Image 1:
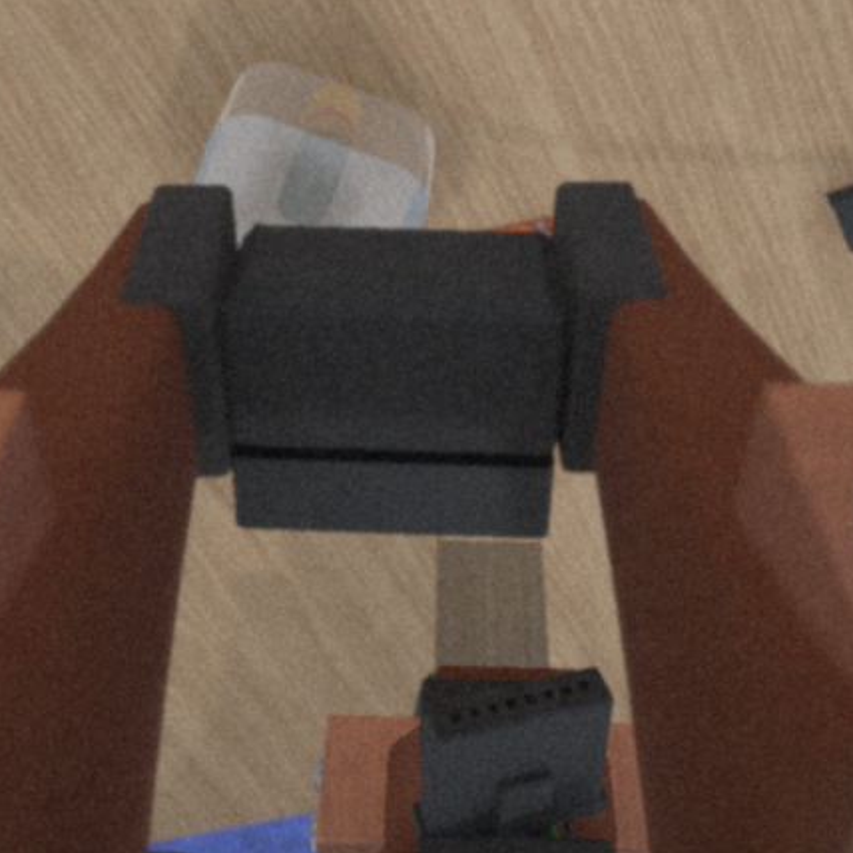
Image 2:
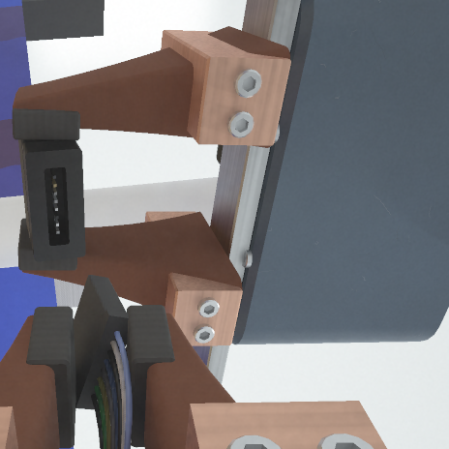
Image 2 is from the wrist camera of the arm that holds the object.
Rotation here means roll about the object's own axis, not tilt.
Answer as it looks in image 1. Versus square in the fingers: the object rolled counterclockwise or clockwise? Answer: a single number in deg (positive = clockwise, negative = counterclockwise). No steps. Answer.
-18
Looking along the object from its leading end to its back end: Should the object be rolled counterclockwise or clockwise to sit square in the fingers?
clockwise
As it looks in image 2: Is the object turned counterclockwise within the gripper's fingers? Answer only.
no
